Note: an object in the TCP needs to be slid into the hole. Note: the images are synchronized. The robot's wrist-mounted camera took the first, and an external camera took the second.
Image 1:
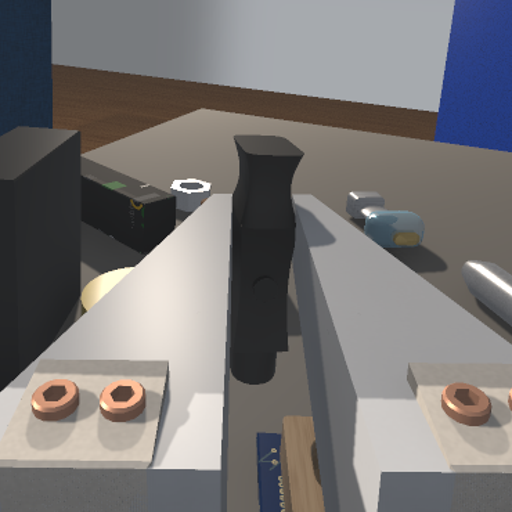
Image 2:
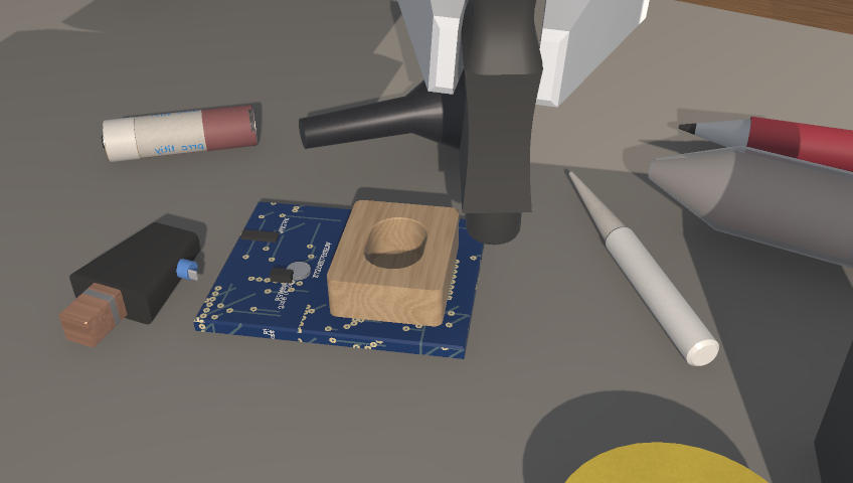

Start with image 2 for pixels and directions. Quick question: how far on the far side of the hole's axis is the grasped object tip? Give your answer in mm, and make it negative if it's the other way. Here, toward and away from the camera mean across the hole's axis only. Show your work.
Image 2: tip at (492, 219), hole at (396, 242)
Image 1: tip at (250, 365), hole at (341, 464)
Let g be the gap along the axis, d the offset away from image 2's camera, and s the offset to the right in image 2
s ≈ 24.4 mm
In image 2 it looks 4.7 mm out along the axis: 0.8 g + 0.6 d - 0.04 s = 4.7
In image 1 it looks 19.3 mm out along the axis: 0.75 g - 0.61 d - 0.26 s = 19.3
Solving: g = 20.1 mm, d = -17.3 mm
So: -17.3
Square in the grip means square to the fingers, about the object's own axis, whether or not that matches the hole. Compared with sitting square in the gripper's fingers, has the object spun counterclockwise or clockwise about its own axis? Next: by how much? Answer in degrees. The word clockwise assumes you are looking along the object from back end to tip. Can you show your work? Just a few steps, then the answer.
Across its tip, its midline runs from (466, 219) to (517, 219)
Square in the fingers, that would run from (466, 217) to (517, 221)
So it's rolled about 9° counterclockwise
So: 9 degrees counterclockwise
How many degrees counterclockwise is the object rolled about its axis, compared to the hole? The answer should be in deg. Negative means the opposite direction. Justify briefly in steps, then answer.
Across its tip, its midline runs from (466, 219) to (517, 219)
Matched to the hole, that would run from (466, 217) to (517, 221)
So it's rolled about 9° counterclockwise
So: 9
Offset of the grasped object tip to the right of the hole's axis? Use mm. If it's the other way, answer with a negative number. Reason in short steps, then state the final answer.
Tip at (492, 219), hole at (396, 242)
Gap along the axis ≈ 20.1 mm
Pushed straight in, it lands at (489, 283)
Its miss has a component of 93.3 px right
Scale that way ≈ 3.82 px/mm
Offset = 93.3 / 3.82 = 24.4 mm
So: 24.4
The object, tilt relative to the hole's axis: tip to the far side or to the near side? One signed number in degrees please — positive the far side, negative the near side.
3
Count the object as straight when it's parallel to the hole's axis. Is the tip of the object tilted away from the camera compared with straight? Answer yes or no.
yes
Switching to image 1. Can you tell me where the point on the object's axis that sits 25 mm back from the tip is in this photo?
(256, 286)
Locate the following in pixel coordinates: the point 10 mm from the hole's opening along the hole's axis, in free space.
(344, 434)
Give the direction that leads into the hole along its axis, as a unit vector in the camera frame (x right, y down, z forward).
[-0.06, 0.97, 0.24]
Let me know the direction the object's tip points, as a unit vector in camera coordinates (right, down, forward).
[-0.06, 0.98, 0.18]
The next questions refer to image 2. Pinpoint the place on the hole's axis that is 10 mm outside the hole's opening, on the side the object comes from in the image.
(395, 211)
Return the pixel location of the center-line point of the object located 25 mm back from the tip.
(496, 131)
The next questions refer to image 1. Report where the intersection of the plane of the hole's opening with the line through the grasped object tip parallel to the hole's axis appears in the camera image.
(245, 423)
